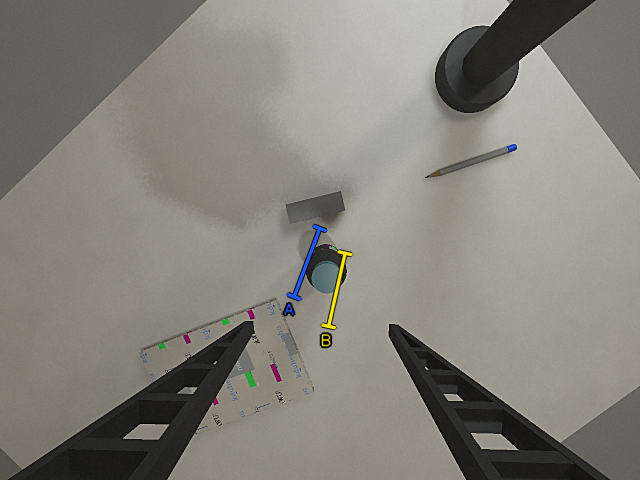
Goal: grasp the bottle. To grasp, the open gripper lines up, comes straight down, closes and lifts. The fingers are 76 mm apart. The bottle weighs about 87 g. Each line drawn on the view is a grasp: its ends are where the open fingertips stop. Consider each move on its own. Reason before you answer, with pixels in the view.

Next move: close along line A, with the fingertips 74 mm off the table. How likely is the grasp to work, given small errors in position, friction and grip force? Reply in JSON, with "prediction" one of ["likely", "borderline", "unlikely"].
Open fingertips: (294, 296) and (319, 228)
Way in: clear.
The fingers overlap it by 2 mm from their tips.
They meet a corner or a slope.
That's too steep for friction to hold.
Answer: {"prediction": "unlikely"}

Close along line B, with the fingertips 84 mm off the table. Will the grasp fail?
Open fingertips: (328, 326) and (345, 253)
Way in: clear.
The fingers overlap it by 18 mm from their tips.
They meet a corner or a slope.
That's too steep for friction to hold.
Answer: Yes.
